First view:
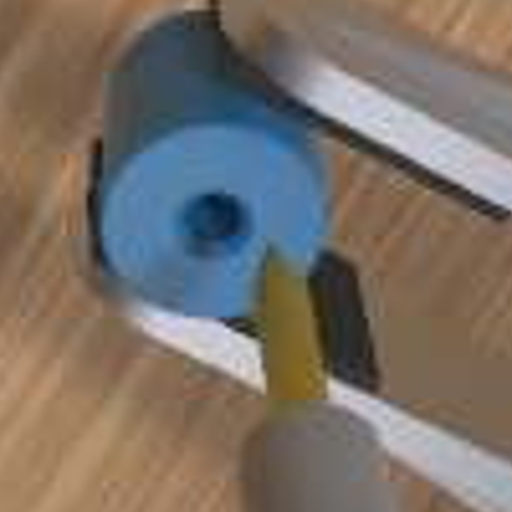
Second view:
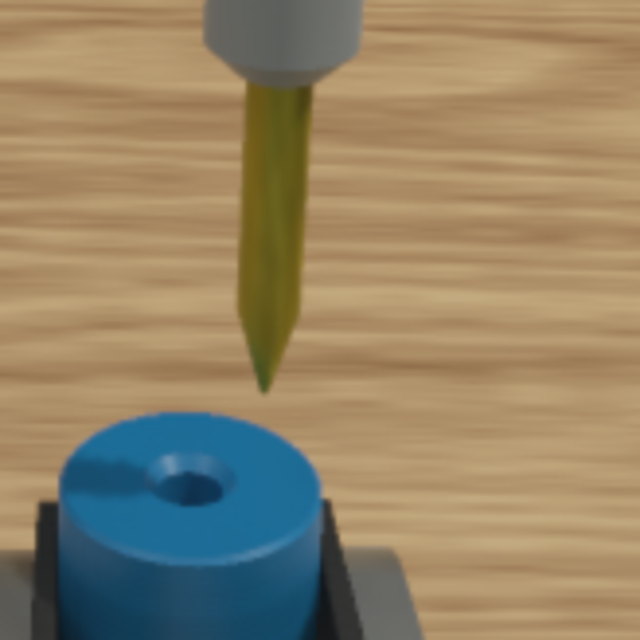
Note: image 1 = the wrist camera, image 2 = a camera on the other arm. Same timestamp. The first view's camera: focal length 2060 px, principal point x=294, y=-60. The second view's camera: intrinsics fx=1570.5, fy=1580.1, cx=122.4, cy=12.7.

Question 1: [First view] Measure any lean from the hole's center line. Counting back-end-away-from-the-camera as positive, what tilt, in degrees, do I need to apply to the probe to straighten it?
-2 degrees
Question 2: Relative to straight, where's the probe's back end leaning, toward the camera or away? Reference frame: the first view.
It's leaning away from the camera.
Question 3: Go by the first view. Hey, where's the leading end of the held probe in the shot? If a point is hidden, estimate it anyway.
x=270, y=245
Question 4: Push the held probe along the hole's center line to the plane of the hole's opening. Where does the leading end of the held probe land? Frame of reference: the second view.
x=260, y=495
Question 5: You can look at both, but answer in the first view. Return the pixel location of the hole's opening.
x=213, y=225
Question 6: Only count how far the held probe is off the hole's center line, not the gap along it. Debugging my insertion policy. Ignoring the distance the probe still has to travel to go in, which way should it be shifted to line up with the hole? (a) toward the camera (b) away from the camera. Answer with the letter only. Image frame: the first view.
b
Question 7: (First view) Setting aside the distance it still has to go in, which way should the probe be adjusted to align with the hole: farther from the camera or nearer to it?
Farther
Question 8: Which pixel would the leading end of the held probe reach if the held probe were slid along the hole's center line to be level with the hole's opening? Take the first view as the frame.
x=266, y=192
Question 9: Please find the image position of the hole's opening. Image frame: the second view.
x=190, y=479
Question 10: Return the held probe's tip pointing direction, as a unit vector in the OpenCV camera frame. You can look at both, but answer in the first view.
[-0.11, -0.43, 0.90]
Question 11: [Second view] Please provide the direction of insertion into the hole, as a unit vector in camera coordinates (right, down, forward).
[-0.01, 0.96, 0.29]
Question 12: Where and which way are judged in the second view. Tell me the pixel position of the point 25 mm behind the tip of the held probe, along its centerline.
x=280, y=69
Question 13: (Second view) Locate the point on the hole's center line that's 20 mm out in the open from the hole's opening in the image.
x=195, y=232
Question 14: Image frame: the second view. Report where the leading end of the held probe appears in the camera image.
x=264, y=391
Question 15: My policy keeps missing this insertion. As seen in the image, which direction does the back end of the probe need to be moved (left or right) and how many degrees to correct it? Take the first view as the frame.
Left, 3 degrees
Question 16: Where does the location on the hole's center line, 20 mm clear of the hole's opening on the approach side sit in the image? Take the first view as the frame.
x=218, y=360
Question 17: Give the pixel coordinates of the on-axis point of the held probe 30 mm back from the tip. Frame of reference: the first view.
x=315, y=490
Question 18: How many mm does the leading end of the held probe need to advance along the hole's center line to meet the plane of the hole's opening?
8.6 mm
